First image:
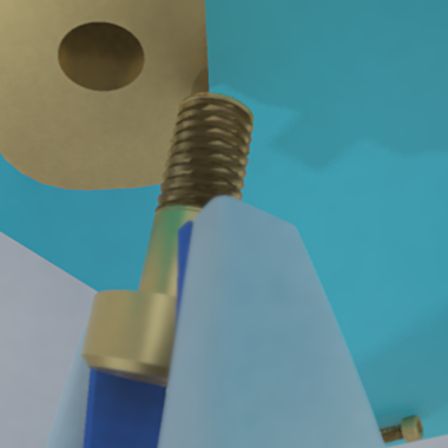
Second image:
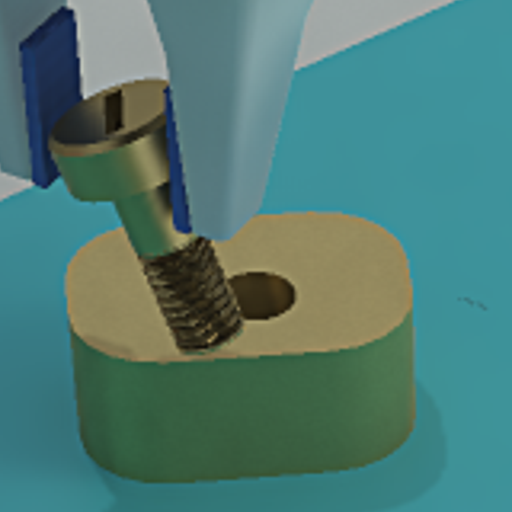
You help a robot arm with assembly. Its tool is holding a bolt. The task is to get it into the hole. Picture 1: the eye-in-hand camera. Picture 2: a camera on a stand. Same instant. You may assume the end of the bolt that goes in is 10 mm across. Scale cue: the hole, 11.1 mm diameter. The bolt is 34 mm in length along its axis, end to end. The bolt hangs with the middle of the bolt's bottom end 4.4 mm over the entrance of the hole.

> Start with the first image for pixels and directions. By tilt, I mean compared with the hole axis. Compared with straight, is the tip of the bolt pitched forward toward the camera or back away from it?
The tip is pitched forward toward the camera.
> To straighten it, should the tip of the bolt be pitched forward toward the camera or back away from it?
The tip should be pitched back away from the camera.
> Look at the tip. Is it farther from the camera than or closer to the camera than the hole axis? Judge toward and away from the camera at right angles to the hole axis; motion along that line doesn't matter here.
farther
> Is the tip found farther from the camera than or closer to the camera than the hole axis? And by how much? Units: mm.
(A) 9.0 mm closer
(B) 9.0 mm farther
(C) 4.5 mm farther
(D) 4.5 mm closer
C
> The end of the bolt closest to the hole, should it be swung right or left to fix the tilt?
It should be swung left.
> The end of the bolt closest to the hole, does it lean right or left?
It leans right.
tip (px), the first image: (216, 112)
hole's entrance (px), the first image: (100, 57)
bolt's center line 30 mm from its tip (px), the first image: (170, 343)
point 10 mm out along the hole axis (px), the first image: (91, 106)
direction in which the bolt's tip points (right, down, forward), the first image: [0.20, -0.97, 0.15]
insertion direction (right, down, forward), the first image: [0.04, -0.89, 0.46]
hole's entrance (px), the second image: (255, 296)
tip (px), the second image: (212, 337)
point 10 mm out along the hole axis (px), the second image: (252, 236)
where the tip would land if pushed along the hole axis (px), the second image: (213, 363)
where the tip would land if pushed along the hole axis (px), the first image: (215, 91)
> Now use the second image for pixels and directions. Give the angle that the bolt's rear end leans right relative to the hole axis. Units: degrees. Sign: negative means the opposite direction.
-18
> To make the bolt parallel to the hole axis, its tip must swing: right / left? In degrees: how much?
left, 18°
